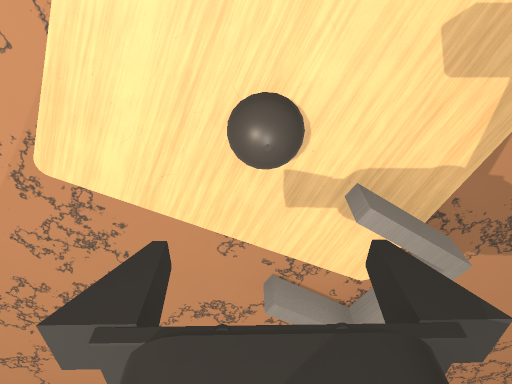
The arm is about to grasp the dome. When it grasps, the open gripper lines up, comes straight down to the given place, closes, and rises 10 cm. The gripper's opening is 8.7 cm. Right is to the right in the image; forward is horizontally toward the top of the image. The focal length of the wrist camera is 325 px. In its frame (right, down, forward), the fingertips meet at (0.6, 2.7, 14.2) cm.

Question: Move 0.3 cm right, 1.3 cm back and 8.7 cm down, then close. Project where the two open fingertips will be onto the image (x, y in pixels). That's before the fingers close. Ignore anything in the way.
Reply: (201, 177) and (328, 177)

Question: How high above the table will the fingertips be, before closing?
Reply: 1.8 cm

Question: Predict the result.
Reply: A finger catches its edge, and pushes it aside.

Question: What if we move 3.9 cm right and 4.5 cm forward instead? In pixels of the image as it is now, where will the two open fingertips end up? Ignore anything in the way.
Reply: (259, 159) and (496, 159)

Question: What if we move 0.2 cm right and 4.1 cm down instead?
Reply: (188, 200) and (349, 199)
